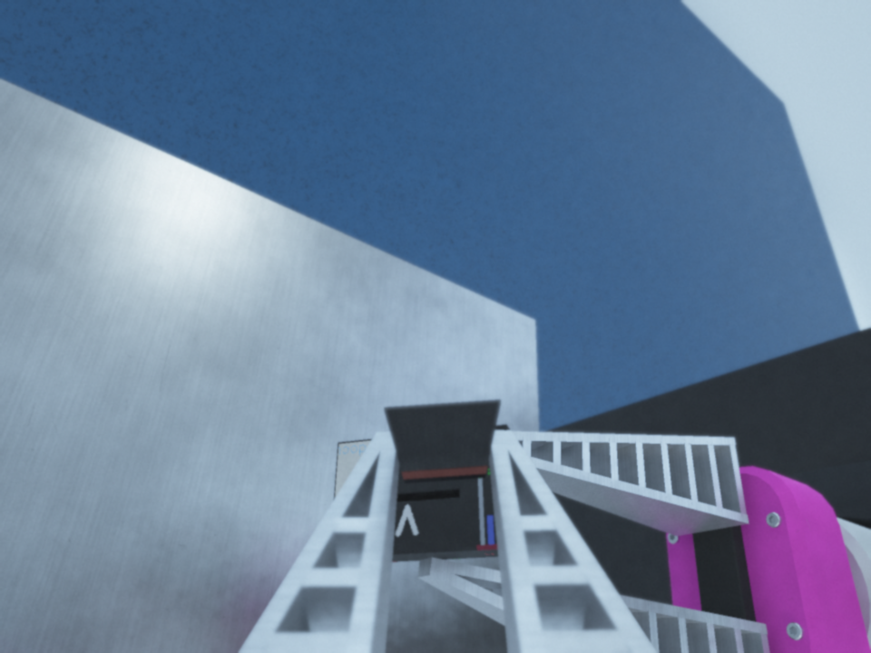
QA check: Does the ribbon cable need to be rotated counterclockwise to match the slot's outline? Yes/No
No

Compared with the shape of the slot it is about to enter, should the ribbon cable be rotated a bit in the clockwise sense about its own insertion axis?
Yes

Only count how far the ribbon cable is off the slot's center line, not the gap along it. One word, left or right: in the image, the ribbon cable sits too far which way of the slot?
right

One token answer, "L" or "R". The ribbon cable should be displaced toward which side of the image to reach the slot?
L

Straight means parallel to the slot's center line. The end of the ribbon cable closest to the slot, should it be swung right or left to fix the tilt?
It should be swung right.

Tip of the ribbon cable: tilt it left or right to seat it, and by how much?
Right by 17°

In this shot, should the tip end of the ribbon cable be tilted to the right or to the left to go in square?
It should be tilted to the right.

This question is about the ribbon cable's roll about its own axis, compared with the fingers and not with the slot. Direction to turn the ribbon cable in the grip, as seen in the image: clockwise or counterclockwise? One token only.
clockwise

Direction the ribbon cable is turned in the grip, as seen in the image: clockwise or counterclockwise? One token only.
counterclockwise
